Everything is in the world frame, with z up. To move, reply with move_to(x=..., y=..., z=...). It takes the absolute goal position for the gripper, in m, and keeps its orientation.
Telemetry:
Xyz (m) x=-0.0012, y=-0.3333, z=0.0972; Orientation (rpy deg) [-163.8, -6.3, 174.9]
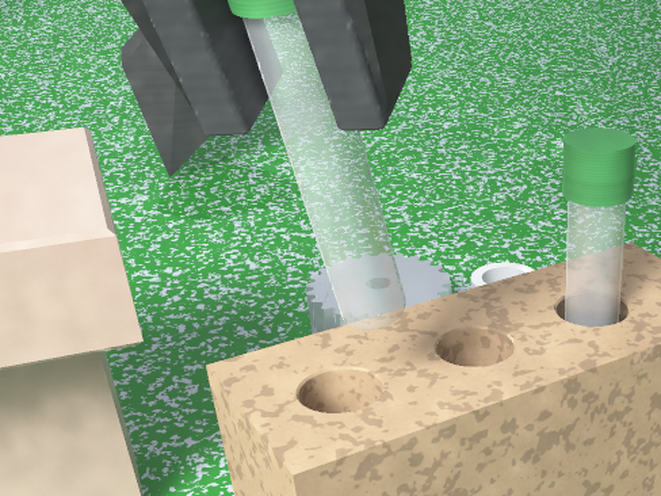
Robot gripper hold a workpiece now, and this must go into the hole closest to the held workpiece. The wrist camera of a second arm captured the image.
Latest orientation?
[-163.8, -6.3, 174.9]
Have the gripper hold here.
move_to(x=-0.0012, y=-0.3333, z=0.0972)
